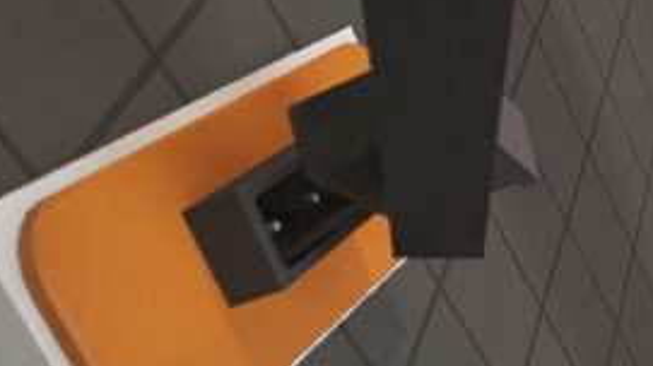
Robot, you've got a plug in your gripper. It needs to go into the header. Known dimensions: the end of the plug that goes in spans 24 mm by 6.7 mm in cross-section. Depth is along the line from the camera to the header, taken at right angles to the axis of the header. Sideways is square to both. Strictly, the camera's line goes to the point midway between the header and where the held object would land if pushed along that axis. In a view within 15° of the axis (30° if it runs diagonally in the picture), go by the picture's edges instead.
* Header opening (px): (327, 193)
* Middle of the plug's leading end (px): (350, 173)
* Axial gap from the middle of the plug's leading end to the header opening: 4 mm
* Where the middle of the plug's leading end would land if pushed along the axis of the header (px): (314, 187)
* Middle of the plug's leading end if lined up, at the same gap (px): (362, 179)
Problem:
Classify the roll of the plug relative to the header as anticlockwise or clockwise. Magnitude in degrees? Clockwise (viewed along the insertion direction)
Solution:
27° clockwise
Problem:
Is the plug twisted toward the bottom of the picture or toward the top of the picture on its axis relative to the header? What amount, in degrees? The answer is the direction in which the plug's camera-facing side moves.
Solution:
27° up
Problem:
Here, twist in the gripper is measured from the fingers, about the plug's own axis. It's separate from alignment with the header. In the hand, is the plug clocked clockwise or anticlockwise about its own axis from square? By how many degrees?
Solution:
20° anticlockwise
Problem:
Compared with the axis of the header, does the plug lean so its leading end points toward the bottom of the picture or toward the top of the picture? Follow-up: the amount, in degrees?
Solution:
1° down
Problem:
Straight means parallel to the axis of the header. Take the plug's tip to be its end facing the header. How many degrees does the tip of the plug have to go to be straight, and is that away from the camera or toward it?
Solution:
12°, away from the camera
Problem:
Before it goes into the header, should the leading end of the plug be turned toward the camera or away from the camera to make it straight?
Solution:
away
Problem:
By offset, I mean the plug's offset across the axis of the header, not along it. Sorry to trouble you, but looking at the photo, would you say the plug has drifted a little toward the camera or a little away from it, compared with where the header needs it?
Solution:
toward
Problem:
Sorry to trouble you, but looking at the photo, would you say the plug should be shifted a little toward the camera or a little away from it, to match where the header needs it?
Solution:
away
